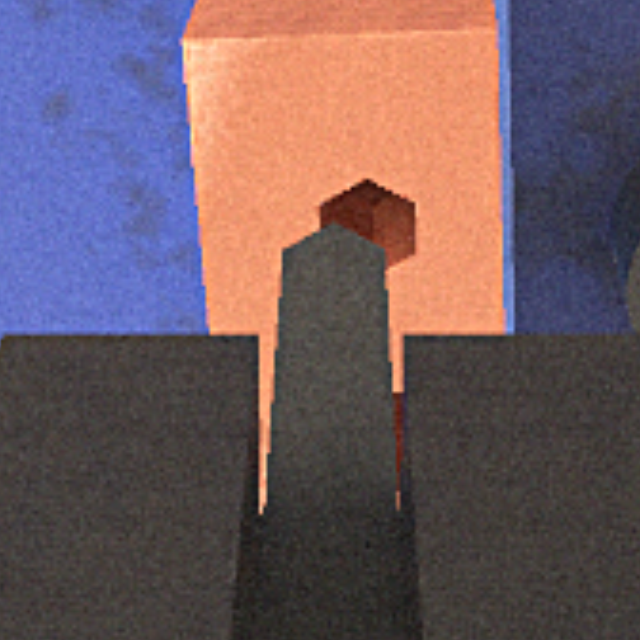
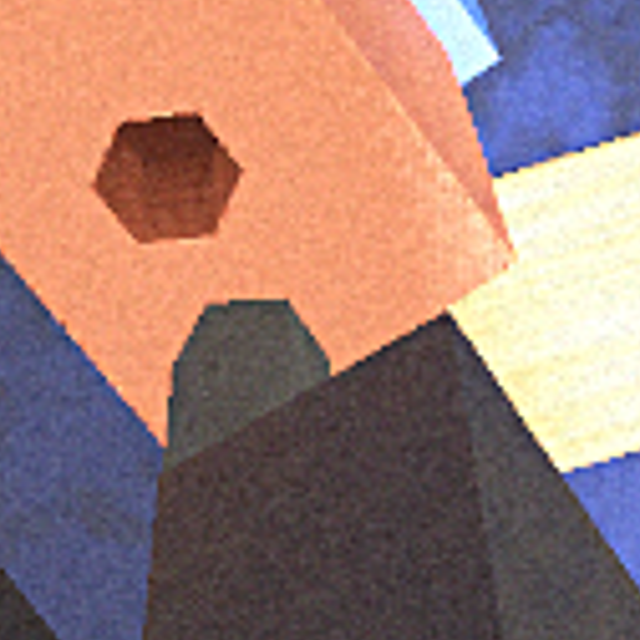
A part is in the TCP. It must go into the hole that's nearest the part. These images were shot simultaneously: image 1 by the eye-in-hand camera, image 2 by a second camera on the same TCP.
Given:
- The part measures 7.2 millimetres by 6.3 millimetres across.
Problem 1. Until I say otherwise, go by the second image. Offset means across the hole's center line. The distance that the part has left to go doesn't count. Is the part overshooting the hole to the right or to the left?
right
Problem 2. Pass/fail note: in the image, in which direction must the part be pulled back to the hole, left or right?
Left
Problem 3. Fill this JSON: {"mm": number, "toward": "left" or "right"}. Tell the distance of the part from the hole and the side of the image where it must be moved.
{"mm": 4.1, "toward": "left"}
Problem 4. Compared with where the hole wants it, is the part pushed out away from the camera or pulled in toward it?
Pushed out
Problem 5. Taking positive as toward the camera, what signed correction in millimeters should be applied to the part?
+2.9 mm
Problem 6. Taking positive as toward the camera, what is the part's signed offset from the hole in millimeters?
-2.9 mm
